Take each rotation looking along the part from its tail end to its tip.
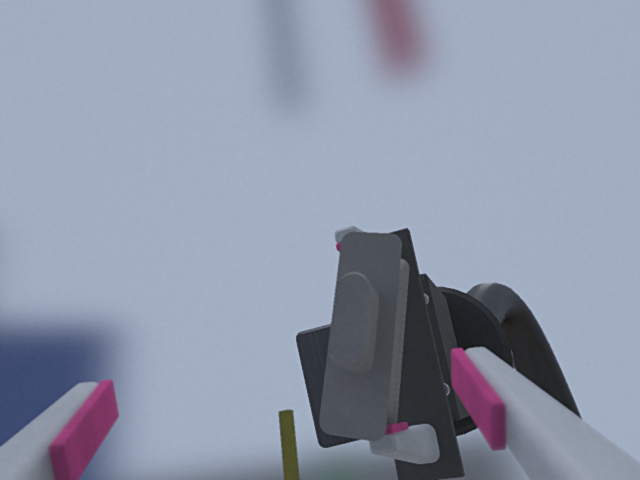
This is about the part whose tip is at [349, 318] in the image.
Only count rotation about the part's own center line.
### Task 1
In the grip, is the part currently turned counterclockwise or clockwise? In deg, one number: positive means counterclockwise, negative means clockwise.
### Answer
16.2
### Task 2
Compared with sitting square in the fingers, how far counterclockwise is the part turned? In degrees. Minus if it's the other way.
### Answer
16.2
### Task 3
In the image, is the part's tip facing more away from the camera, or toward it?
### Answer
Toward
